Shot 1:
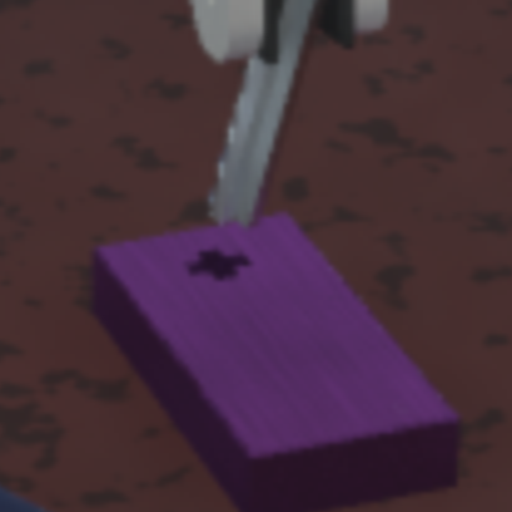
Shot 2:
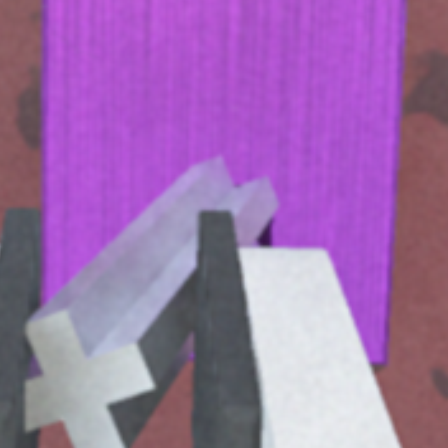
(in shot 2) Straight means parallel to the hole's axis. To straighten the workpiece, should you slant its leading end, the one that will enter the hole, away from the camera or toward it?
toward
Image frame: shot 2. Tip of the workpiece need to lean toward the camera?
Yes
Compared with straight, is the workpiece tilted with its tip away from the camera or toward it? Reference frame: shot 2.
It's tilted with its tip away from the camera.
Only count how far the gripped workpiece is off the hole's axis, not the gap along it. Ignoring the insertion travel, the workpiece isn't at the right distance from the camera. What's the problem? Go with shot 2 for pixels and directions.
It's too close to the camera.
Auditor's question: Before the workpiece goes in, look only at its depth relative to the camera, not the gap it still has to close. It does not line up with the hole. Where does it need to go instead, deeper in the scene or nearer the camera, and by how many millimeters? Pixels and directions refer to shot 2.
Deeper in the scene, 5.9 mm
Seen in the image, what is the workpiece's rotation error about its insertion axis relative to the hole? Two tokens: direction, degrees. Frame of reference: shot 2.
anticlockwise 25
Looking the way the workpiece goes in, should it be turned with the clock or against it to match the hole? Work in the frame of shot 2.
With it
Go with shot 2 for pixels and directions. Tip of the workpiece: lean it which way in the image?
Left
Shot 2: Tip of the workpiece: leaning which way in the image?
Right
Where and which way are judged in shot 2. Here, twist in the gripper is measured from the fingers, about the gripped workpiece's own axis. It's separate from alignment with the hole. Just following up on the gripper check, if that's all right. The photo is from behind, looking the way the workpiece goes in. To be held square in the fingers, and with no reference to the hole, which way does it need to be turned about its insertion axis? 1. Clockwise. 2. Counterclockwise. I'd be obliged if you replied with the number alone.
1
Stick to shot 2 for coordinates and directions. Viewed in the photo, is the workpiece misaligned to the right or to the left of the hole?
Right
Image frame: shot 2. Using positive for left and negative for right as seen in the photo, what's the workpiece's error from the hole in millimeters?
-0.7 mm
